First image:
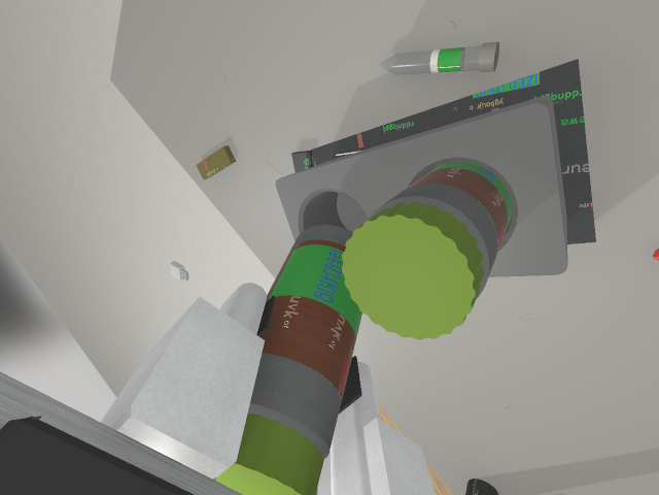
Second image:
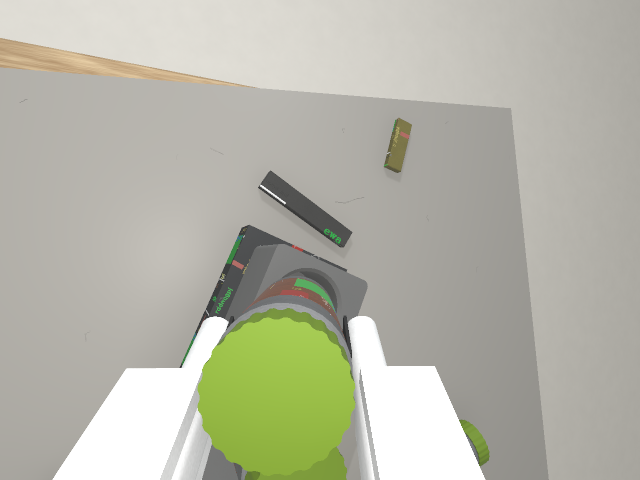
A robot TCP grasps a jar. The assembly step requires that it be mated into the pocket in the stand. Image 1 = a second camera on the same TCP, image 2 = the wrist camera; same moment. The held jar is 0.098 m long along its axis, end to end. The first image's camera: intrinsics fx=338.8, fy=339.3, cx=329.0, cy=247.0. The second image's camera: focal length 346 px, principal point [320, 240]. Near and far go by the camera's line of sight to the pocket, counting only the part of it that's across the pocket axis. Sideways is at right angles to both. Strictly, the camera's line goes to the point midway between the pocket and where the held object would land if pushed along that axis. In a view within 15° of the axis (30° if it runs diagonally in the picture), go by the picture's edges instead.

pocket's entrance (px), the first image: [332, 231]
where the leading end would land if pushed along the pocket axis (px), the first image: [345, 246]
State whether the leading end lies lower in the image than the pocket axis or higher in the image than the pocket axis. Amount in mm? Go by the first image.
10.0 mm lower
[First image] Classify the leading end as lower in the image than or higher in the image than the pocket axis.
lower
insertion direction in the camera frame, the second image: [-0.39, 0.04, 0.92]
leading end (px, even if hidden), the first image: [334, 254]
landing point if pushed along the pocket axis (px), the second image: [289, 310]
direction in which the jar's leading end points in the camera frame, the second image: [-0.02, 0.01, 1.00]
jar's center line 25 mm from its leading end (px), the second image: [293, 324]
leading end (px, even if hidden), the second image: [295, 313]
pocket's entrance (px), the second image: [306, 307]
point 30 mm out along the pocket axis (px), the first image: [298, 254]
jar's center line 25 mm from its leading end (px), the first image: [319, 292]
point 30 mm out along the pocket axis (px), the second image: [328, 316]
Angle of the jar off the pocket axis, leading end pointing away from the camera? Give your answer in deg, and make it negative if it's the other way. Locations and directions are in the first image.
2
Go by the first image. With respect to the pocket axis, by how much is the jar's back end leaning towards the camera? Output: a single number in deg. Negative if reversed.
2
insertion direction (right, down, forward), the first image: [0.53, -0.38, 0.76]
